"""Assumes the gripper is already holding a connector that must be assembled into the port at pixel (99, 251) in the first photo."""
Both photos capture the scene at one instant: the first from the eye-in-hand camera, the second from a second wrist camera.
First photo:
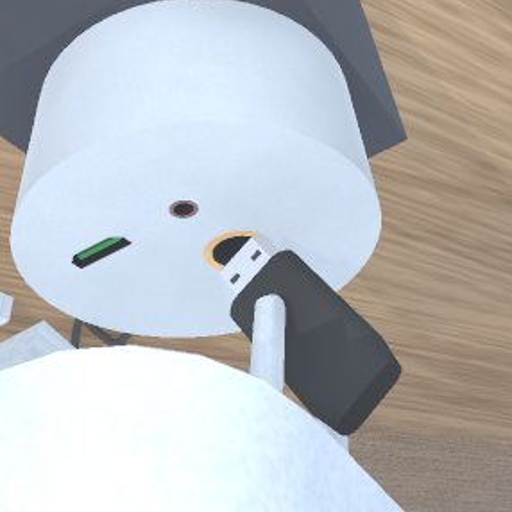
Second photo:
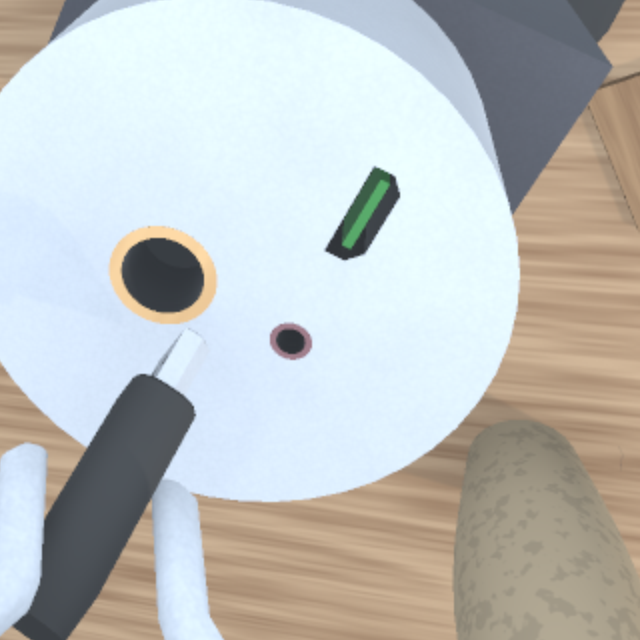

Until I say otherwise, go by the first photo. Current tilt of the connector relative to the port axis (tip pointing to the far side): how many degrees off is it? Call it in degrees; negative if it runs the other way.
15
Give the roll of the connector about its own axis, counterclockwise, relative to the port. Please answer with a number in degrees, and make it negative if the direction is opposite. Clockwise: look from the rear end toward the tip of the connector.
-3
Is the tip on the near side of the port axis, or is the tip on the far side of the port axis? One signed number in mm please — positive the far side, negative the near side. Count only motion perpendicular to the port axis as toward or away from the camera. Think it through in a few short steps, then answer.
The first photo: tip at (239, 258), port at (99, 251)
The second photo: tip at (186, 351), port at (365, 217)
Let g be the gap along the axis, d the offset away from the first photo's camera, and s the offset to the right in the first photo
s ≈ 29.4 mm
In the first photo it looks 0.7 mm out along the axis: 0.83 g + 0.56 d - 0.06 s = 0.7
In the second photo it looks 20.6 mm out along the axis: 0.43 g - 0.81 d + 0.4 s = 20.6
Solving: g = 7.6 mm, d = -6.9 mm
=> -6.9
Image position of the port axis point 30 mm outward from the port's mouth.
(84, 391)
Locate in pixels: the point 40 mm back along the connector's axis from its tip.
(368, 397)
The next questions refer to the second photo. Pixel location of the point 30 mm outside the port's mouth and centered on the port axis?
(359, 338)
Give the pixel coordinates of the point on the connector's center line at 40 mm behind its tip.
(31, 622)
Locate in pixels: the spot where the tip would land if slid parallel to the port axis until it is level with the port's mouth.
(196, 323)
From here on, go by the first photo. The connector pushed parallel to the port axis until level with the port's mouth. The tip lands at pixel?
(237, 228)
